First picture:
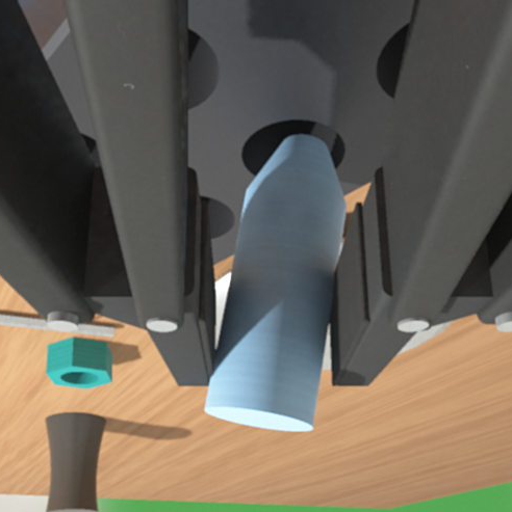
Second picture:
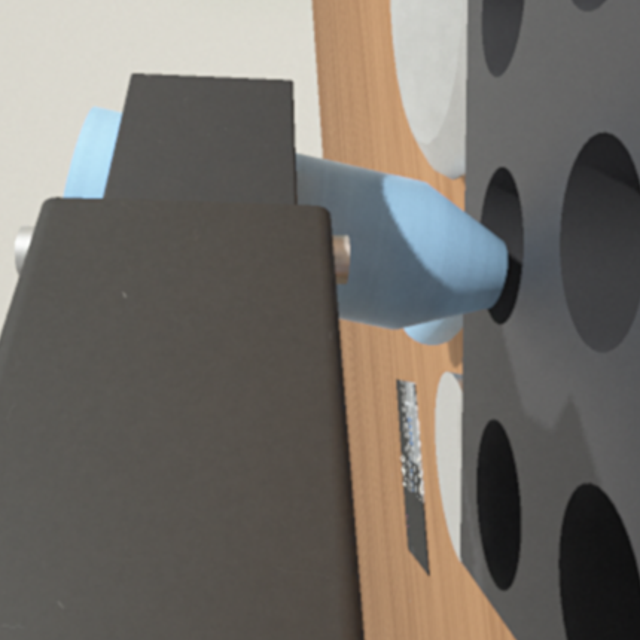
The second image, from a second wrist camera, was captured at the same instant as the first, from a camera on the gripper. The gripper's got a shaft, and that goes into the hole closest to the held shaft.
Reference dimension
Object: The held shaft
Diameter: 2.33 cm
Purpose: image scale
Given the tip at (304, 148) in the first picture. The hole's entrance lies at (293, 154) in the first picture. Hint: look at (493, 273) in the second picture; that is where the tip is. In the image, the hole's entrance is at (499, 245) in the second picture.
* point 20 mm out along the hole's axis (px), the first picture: (295, 228)
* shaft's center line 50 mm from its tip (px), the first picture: (270, 352)
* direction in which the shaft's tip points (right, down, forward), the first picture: [0.17, -0.96, 0.21]
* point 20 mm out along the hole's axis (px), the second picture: (373, 241)
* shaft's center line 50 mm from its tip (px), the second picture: (178, 205)
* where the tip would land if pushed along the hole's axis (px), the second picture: (500, 274)
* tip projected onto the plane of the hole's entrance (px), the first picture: (304, 144)

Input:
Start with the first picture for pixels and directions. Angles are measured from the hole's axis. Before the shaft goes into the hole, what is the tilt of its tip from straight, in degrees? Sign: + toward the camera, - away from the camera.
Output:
+4°

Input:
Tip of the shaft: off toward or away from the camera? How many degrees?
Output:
Toward, 4°

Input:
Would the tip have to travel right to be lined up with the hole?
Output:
no

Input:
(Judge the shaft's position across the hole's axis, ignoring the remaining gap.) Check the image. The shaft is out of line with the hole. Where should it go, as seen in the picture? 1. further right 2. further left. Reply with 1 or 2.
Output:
2

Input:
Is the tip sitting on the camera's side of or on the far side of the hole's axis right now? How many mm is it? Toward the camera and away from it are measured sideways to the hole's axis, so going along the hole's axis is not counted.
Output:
camera's side, 3.6 mm

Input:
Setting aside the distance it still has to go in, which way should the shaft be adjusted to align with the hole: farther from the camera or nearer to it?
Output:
Farther

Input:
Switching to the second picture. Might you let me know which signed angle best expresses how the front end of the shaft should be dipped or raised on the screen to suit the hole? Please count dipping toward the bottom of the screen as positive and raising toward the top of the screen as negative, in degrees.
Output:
-10°

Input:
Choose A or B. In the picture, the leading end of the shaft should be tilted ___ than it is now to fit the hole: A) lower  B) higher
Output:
B
